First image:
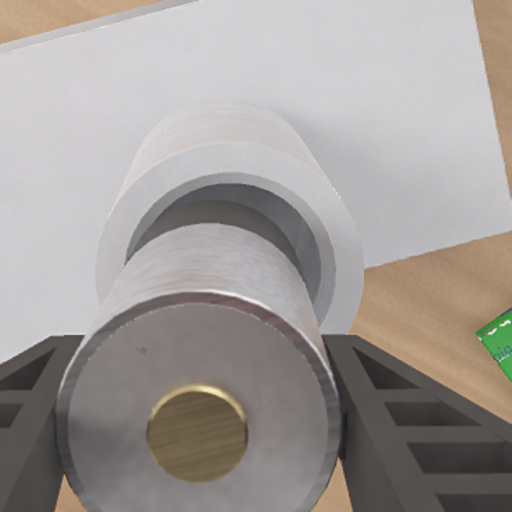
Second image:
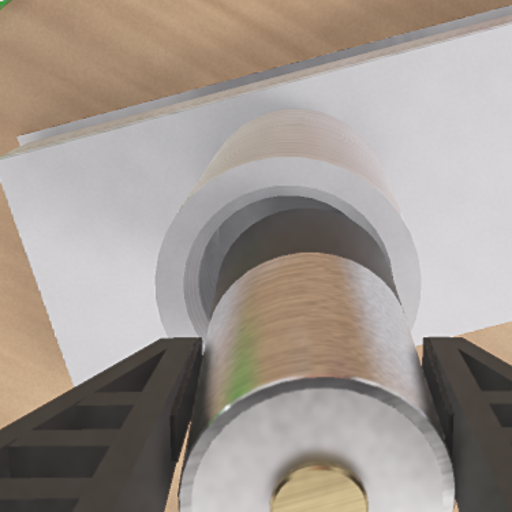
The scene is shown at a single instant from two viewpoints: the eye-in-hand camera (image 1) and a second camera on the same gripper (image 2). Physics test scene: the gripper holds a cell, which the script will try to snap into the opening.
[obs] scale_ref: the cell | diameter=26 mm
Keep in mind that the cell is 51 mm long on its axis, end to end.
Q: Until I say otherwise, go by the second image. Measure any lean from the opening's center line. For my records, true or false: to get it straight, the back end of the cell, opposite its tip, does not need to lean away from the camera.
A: True

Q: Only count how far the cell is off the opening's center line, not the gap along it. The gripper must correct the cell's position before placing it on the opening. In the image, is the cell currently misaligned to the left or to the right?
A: To the right

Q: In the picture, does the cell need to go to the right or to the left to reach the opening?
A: It needs to go to the left.

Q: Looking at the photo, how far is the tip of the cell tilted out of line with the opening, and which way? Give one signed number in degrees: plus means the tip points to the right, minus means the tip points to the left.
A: -2°

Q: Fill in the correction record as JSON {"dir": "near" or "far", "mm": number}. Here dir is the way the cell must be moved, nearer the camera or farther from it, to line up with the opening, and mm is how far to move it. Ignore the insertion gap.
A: {"dir": "far", "mm": 0.7}

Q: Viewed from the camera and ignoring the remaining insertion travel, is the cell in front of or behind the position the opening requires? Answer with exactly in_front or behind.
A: in_front

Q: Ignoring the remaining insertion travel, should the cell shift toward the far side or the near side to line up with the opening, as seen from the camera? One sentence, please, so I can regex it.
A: It should shift toward the far side.
